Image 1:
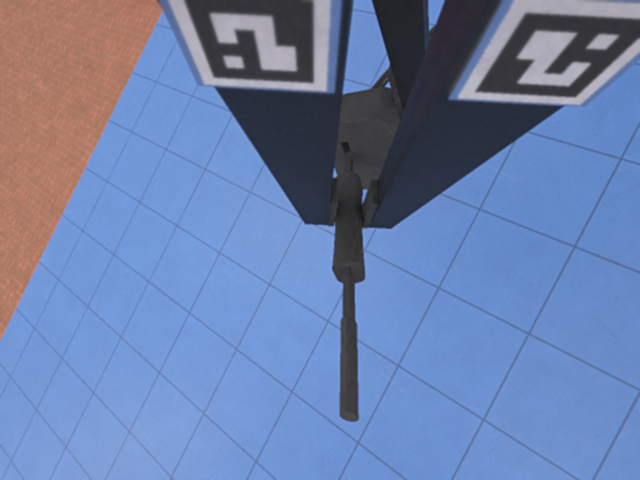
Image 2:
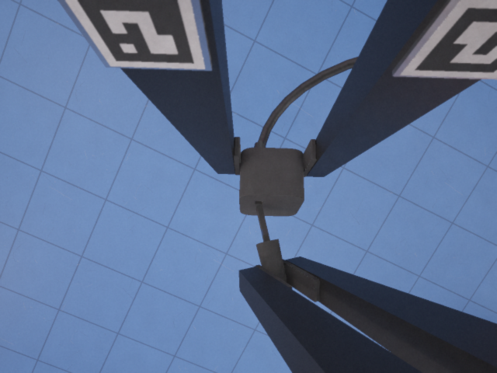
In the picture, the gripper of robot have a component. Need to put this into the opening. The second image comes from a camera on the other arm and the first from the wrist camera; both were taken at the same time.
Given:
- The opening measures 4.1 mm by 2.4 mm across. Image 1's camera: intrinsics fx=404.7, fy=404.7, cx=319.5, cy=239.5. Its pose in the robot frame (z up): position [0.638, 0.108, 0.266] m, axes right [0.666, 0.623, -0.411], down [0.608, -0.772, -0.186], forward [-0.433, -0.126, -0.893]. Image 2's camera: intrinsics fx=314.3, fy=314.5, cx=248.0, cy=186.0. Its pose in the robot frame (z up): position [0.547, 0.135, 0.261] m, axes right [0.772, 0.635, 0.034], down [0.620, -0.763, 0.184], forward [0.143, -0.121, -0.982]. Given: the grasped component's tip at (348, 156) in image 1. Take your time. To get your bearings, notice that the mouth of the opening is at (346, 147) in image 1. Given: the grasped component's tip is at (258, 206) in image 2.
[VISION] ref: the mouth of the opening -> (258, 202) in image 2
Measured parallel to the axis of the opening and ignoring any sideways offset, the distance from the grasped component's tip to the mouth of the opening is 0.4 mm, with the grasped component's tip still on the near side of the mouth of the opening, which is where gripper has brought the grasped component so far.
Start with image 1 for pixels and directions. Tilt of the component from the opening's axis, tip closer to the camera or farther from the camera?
farther

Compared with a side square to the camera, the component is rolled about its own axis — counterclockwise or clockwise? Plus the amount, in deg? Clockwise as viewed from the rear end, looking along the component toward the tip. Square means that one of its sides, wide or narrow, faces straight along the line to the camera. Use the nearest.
14° counterclockwise

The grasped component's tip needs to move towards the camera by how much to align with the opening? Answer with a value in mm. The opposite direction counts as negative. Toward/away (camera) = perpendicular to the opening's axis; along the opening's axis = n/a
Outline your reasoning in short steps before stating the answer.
Image 1: tip at (348, 156), opening at (346, 147)
Image 2: tip at (258, 206), opening at (258, 202)
Let g be the gap along the axis, d the offset away from image 1's camera, and s the offset to the right in image 1
s ≈ 2.0 mm
In image 1 it looks 2.2 mm out along the axis: 0.66 g + 0.75 d - 0.01 s = 2.2
In image 2 it looks 1.3 mm out along the axis: 0.96 g + 0.23 d + 0.18 s = 1.3
Solving: g = 0.3 mm, d = 2.7 mm
=> +2.7

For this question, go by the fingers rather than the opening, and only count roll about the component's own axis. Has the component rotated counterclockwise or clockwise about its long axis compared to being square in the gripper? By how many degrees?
19° counterclockwise

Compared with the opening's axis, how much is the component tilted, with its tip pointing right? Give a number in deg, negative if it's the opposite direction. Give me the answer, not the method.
-14

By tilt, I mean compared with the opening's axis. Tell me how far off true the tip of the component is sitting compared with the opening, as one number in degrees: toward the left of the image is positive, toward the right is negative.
14°
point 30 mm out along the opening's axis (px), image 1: (317, 214)
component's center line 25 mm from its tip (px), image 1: (349, 213)
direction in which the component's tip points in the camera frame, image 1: [0.04, -0.78, 0.62]
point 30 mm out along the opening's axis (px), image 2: (257, 291)
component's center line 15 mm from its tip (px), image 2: (268, 247)
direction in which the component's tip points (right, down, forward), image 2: [-0.21, -0.94, 0.25]
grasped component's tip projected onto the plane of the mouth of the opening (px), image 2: (258, 205)
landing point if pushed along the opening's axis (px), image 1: (349, 155)
